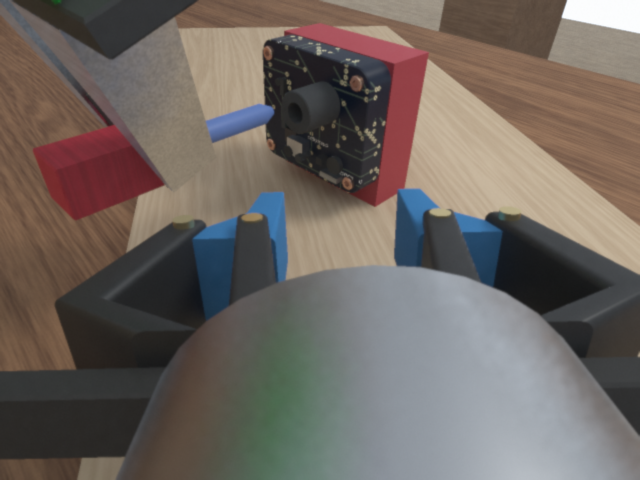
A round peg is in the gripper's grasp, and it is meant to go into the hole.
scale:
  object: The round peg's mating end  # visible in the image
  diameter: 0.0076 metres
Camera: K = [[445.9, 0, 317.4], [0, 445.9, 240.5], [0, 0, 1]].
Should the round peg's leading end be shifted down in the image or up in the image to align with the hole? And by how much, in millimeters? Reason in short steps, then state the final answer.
Tip at (271, 111), hole at (295, 113)
Gap along the axis ≈ 8.3 mm
Pushed straight in, it lands at (287, 105)
Its miss has a component of 9.9 px up in the image
Scale that way ≈ 2.74 px/mm
Offset = 9.9 / 2.74 = 3.6 mm
So: down, 3.6 mm

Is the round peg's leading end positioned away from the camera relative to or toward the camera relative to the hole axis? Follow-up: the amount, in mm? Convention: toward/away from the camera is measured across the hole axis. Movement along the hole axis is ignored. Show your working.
Tip at (271, 111), hole at (295, 113)
Gap along the axis ≈ 8.3 mm
Pushed straight in, it lands at (287, 105)
Its miss has a component of 4.8 px away from the camera
Scale that way ≈ 1.66 px/mm
Offset = 4.8 / 1.66 = 2.9 mm
So: away, 2.9 mm

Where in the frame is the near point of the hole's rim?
(301, 111)

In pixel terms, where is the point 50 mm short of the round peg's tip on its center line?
(147, 153)

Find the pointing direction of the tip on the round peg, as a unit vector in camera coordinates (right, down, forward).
[0.70, -0.43, 0.58]

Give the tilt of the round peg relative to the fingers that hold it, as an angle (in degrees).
67°

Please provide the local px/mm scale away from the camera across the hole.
1.7
